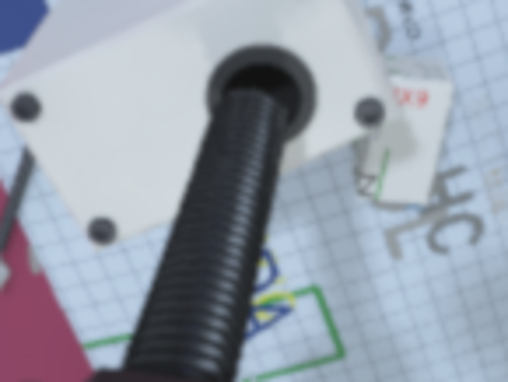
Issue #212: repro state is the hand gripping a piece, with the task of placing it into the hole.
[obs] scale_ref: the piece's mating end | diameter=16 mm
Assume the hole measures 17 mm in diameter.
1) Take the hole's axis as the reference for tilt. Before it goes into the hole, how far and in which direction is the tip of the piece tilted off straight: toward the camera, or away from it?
6° toward the camera
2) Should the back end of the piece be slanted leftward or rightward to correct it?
It should be slanted rightward.
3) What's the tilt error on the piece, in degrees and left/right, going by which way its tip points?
7° right
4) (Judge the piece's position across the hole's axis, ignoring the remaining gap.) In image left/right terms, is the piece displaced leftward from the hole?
Yes
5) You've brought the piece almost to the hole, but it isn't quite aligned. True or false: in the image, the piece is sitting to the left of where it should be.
True
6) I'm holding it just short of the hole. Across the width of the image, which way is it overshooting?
To the left.
